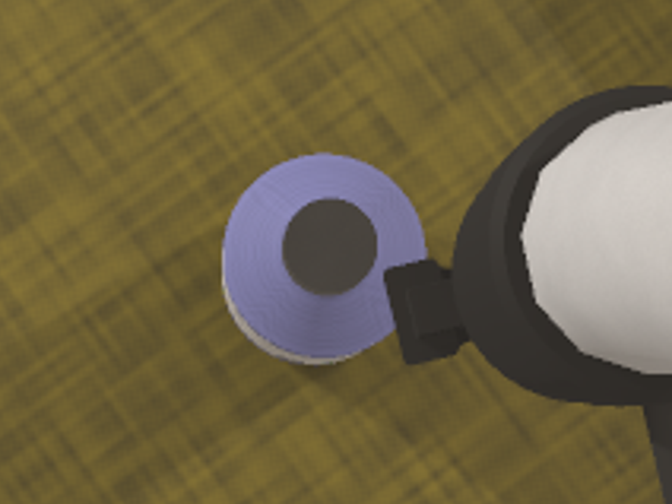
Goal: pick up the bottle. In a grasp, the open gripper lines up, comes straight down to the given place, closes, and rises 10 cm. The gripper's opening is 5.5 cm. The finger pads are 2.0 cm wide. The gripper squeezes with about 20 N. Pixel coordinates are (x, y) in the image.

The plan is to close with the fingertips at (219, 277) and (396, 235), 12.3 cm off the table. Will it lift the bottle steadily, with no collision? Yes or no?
Yes
